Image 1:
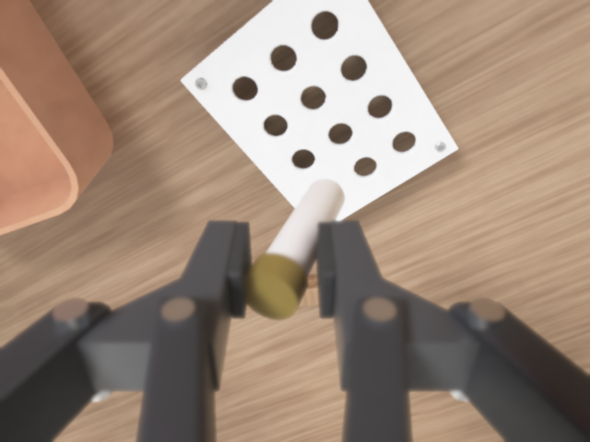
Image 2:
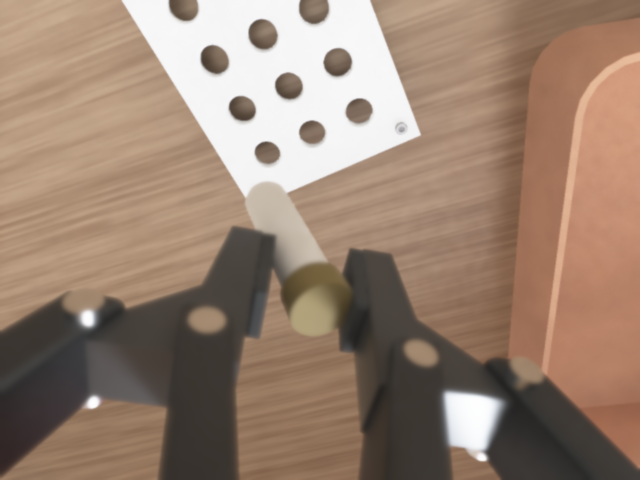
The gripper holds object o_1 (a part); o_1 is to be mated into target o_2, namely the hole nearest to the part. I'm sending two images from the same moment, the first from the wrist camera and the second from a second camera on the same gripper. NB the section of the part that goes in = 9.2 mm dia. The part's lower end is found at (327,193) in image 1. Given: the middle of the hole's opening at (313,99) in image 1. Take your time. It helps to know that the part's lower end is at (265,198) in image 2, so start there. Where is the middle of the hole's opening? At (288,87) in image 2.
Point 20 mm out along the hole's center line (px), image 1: (315,118)
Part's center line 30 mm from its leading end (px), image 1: (282,272)
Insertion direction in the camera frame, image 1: [0.00, -0.55, 0.83]
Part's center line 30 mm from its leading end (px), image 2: (309,283)
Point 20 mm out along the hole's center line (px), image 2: (285,105)
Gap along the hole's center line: 76.4 mm
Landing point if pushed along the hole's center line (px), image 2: (284,94)
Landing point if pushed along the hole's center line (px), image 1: (316,92)
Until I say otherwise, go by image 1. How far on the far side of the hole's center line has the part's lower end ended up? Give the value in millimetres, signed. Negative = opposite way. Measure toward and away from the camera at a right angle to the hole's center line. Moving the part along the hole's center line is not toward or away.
-2.6
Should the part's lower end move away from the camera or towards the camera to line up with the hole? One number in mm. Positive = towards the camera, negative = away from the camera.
-2.6
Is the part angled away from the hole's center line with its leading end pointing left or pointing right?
Right
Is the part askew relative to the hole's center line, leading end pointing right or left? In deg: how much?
Right, 19.6°
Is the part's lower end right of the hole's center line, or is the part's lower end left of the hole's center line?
Right
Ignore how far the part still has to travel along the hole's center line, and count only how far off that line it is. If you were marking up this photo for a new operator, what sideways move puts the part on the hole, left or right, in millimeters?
Left, 1.3 mm
